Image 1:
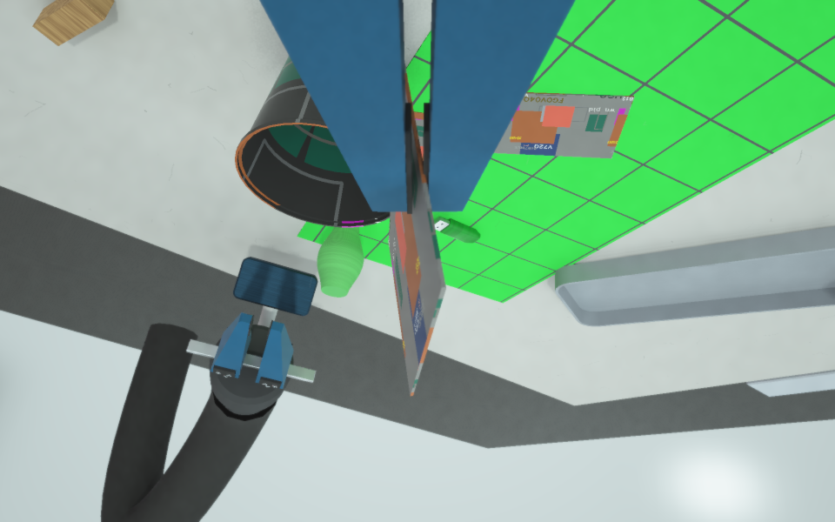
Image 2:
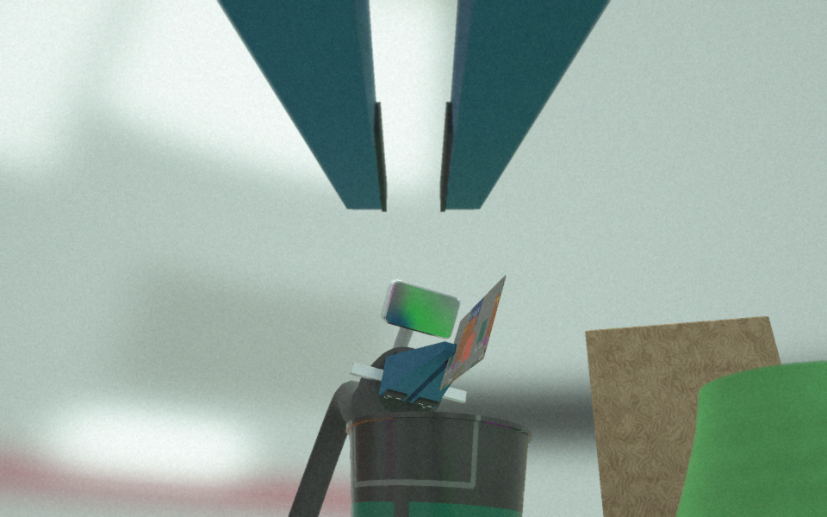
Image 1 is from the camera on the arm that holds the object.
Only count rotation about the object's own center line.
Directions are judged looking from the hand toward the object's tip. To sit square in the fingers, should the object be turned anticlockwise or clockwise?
Clockwise
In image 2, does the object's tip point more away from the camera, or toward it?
Toward
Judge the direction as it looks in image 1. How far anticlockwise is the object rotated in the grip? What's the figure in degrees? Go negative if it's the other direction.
8
